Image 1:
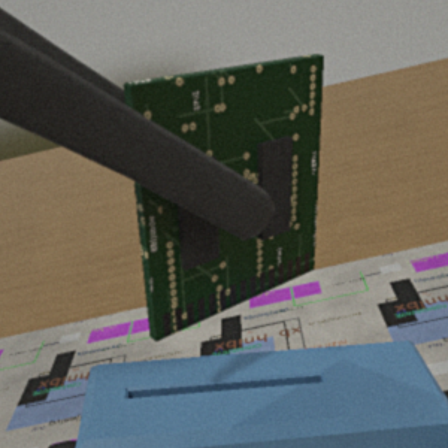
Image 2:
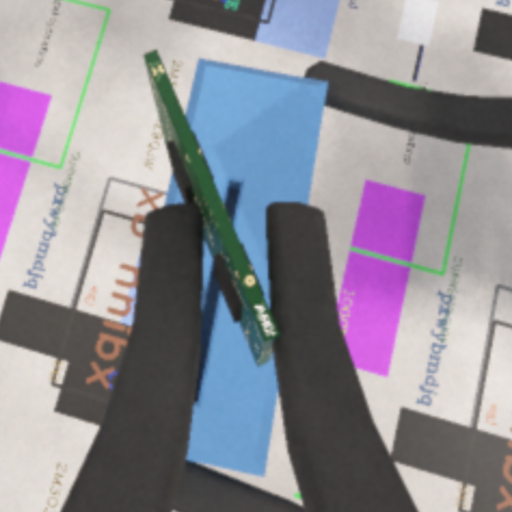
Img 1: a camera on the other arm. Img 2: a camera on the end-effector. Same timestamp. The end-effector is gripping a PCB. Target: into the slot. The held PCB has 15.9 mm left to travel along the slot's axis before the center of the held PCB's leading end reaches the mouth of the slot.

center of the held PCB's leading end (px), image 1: x=239, y=301
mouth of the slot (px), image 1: x=227, y=384
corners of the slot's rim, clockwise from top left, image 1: x=128, y=388, x=321, y=373, x=323, y=380, x=127, y=396
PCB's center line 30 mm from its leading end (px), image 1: x=236, y=105
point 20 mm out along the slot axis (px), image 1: x=223, y=279
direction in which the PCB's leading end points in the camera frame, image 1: [-0.01, 0.88, 0.48]
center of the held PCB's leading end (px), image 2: x=214, y=248
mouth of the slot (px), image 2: x=214, y=284
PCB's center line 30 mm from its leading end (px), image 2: x=208, y=195
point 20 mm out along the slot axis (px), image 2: x=210, y=261
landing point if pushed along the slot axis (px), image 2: x=216, y=268
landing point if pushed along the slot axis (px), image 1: x=241, y=383

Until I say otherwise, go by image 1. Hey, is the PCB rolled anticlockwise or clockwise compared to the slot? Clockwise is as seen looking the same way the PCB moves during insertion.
anticlockwise

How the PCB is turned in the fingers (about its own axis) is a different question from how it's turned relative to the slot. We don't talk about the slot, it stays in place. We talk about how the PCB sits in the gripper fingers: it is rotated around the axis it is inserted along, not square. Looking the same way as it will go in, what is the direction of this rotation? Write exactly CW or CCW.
CCW
